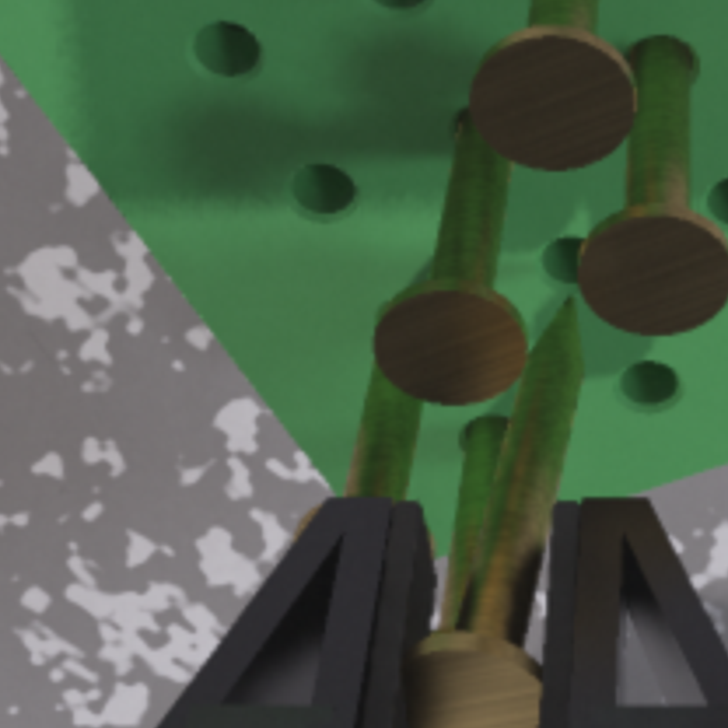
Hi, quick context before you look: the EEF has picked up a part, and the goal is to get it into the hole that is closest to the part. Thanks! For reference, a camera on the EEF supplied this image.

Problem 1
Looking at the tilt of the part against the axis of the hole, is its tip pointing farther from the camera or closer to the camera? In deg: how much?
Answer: 1° closer
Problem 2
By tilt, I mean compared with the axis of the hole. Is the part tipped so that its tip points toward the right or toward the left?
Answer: Its tip points toward the right.
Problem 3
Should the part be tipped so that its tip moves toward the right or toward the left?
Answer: Its tip should move toward the left.
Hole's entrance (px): (571, 264)
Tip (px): (571, 299)
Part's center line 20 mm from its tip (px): (515, 528)
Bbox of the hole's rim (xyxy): [540, 240, 602, 288]
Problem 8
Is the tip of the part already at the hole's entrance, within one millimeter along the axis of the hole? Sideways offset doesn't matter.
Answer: No
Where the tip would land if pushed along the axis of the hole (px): (574, 265)
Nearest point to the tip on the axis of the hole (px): (568, 298)
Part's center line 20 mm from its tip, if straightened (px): (551, 530)
